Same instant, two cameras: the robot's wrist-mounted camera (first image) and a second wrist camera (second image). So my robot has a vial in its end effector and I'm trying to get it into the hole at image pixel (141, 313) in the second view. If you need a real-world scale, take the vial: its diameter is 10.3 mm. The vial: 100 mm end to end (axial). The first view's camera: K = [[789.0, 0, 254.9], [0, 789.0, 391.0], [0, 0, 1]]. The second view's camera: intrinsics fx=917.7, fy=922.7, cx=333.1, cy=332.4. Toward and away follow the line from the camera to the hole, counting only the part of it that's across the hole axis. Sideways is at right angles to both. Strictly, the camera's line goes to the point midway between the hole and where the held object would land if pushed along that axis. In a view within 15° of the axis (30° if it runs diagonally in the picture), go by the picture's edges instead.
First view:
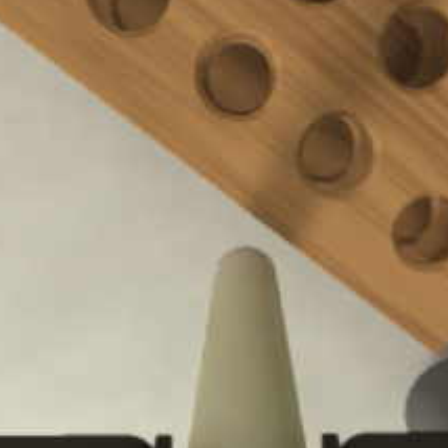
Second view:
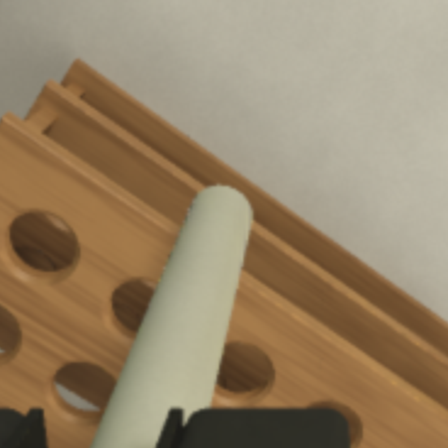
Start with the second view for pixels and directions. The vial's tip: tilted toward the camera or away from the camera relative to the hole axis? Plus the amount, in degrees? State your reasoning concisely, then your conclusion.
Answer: Tip at [221, 213]
50 mm back along its center line: [174, 361]
If it were straight, that would be at [174, 361]
The difference has a component of 0.0 px away from the camera
At about 7.51 px/mm, that's 0.0 / 7.51 = 0.0 mm
Its tail end leans asin(0.0 / 50) = 0° that way
Final answer: 0°

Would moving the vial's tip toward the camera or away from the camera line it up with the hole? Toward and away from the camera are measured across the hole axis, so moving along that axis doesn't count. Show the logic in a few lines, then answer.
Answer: Tip at [221, 213], hole at [141, 313]
Gap along the axis ≈ 1.9 mm
Pushed straight in, it lands at [222, 209]
Its miss has a component of 126.0 px toward the camera
Scale that way ≈ 5.35 px/mm
Offset = 126.0 / 5.35 = 23.6 mm
Final answer: Away

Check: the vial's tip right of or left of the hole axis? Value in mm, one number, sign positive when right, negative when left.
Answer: 6.6

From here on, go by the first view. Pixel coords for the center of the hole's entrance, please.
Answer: [339, 156]

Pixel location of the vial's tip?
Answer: [245, 275]

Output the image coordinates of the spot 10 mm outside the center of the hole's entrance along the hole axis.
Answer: [346, 162]

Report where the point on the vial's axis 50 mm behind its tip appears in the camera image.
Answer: [246, 377]

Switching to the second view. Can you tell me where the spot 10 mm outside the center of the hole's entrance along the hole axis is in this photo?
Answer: [129, 339]

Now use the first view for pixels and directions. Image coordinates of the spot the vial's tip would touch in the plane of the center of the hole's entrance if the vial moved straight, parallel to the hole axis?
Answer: [245, 273]

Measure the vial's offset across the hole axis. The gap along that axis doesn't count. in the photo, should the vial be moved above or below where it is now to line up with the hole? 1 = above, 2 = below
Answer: 1

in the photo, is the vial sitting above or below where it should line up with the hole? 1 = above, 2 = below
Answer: 2
